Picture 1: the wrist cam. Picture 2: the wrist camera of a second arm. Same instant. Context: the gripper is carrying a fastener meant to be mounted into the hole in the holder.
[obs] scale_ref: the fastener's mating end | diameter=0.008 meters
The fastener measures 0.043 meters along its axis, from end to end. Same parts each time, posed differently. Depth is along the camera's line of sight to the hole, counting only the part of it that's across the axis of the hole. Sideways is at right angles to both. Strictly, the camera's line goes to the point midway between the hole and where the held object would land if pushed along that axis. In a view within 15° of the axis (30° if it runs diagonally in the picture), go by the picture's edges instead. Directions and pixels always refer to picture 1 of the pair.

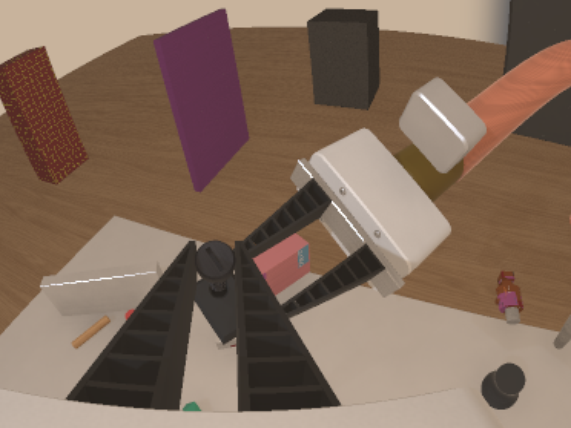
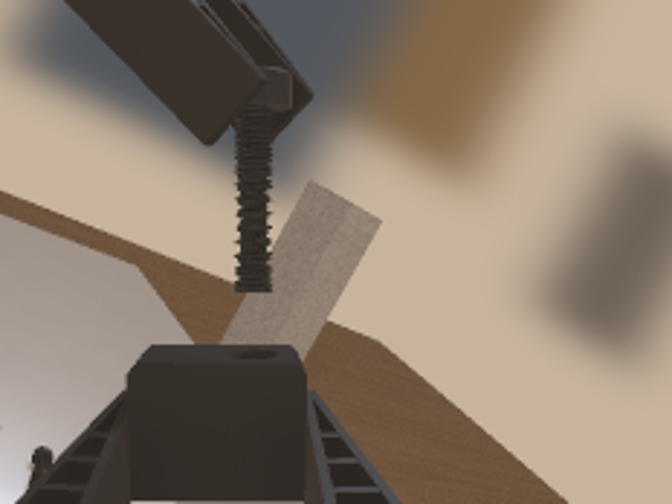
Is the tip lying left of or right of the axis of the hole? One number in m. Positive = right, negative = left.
0.000
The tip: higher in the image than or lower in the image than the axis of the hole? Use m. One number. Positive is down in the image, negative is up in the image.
0.000
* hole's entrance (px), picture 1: (219, 288)
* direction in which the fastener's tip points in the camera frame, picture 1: [0.00, 0.40, 0.92]

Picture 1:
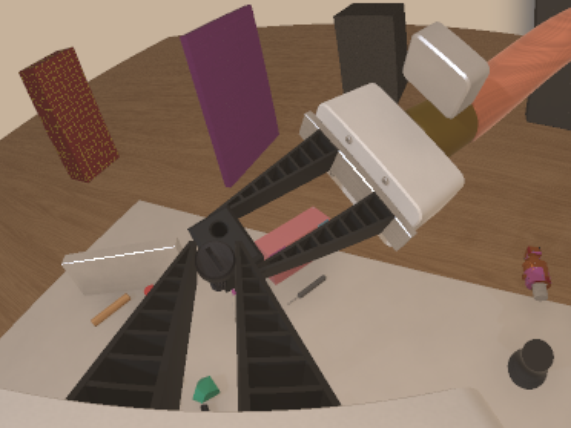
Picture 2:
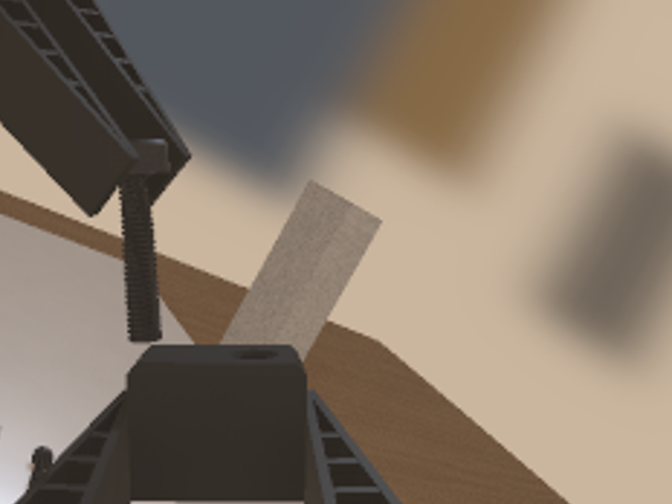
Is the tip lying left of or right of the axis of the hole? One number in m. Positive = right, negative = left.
-0.010
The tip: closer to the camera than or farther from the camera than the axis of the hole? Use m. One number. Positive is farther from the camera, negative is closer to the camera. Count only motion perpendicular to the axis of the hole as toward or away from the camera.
-0.026
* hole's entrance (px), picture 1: (219, 228)
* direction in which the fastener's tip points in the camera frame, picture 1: [0.00, 0.40, 0.92]
